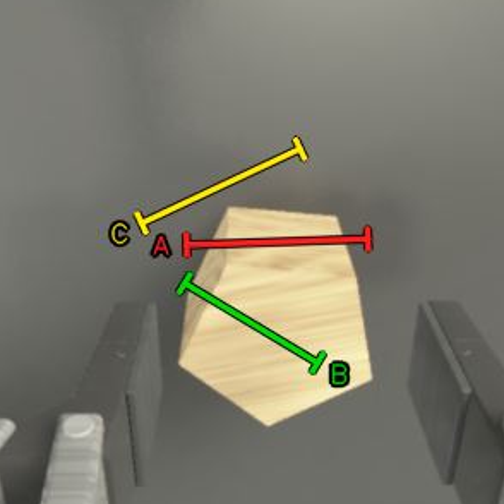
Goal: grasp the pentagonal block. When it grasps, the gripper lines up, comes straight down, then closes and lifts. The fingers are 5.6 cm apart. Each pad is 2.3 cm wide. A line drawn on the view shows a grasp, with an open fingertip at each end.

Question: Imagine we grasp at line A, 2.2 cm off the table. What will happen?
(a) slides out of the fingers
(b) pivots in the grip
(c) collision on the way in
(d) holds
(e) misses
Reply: d
